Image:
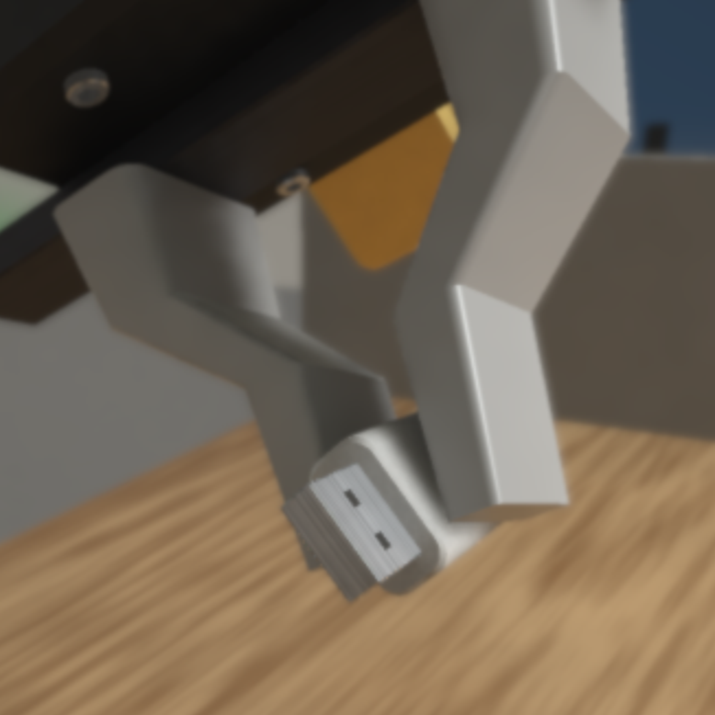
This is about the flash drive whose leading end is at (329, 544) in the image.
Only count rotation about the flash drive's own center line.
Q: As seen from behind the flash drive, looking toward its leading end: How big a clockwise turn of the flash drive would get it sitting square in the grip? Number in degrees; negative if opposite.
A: -16

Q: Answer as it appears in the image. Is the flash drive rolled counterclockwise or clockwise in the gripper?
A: counterclockwise
